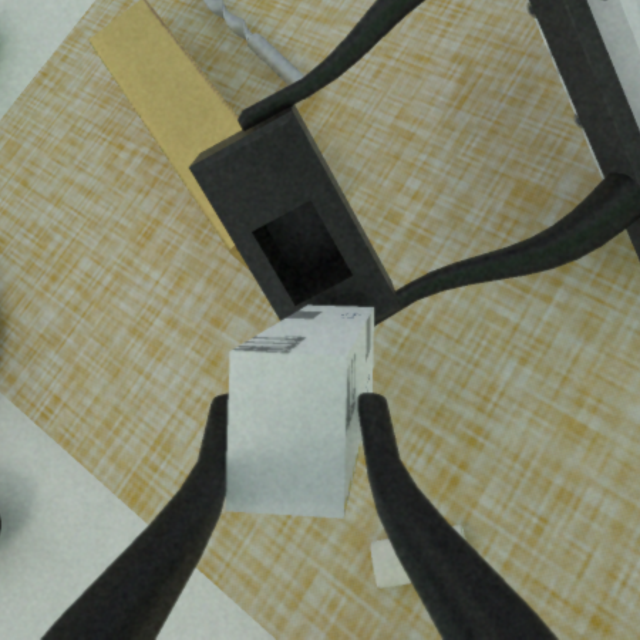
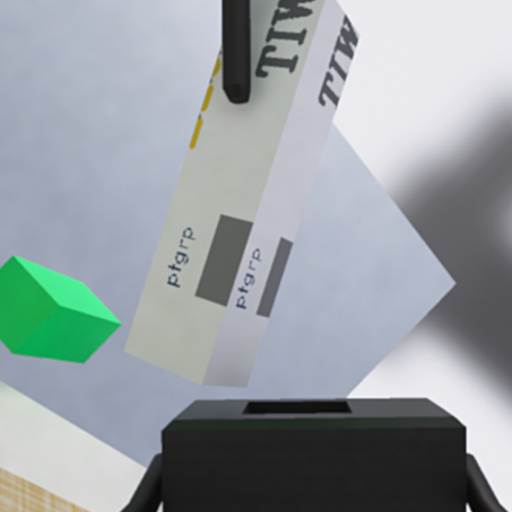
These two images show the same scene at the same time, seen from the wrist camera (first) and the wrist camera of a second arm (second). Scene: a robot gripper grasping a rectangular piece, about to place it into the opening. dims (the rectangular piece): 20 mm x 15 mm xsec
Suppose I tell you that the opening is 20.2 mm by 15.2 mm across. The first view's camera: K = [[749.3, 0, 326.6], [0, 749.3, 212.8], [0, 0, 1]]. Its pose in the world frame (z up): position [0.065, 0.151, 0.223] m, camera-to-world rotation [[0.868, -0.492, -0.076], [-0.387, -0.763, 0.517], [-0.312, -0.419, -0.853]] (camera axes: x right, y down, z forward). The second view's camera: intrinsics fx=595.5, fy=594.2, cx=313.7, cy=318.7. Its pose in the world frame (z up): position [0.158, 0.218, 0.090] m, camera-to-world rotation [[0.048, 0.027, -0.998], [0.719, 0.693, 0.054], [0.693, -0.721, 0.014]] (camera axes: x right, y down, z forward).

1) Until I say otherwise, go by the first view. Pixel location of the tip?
(339, 351)
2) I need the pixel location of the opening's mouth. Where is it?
(302, 254)
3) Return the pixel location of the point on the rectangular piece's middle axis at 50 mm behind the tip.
(310, 395)
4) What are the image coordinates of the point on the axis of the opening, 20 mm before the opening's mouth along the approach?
(303, 283)
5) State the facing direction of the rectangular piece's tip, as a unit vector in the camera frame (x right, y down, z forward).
[0.11, 0.04, 0.99]
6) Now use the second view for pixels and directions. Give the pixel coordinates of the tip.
(186, 369)
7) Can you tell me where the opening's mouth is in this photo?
(297, 407)
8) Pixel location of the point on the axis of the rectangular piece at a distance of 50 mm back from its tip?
(263, 128)
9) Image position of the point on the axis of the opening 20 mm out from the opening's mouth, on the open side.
(296, 304)
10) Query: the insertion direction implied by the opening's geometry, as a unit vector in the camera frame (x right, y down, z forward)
[0.01, 1.00, 0.01]
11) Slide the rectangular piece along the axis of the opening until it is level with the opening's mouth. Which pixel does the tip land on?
(186, 406)
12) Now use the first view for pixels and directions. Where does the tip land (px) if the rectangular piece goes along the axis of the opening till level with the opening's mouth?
(338, 338)
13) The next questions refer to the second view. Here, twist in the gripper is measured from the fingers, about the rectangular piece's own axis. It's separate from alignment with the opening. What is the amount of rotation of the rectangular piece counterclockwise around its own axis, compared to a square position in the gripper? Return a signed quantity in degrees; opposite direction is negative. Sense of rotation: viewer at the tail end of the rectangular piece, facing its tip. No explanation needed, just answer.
-1
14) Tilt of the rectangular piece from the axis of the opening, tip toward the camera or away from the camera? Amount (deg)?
Away, 2 deg
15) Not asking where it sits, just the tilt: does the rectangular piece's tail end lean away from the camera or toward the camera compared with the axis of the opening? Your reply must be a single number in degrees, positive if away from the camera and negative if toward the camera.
-2
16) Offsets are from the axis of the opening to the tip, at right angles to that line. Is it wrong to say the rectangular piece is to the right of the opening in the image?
Yes
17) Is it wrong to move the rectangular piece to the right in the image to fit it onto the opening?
No
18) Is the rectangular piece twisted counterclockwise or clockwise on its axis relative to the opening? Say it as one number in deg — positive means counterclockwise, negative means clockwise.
-29
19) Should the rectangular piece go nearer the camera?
Yes
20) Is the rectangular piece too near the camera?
No
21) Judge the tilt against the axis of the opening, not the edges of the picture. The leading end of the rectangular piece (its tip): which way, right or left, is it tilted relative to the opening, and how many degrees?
Left, 18°
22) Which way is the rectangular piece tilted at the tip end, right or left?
Left
